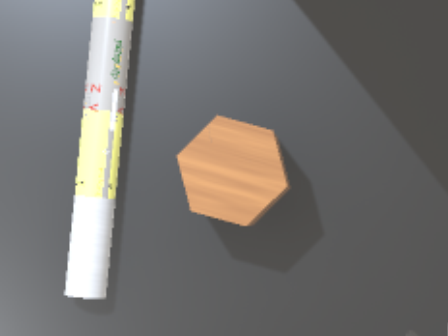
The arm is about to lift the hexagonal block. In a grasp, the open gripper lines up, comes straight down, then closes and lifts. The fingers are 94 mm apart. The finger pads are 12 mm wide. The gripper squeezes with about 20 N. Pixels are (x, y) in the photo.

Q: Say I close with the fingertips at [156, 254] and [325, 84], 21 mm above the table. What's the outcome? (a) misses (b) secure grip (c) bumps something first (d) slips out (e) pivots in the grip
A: b
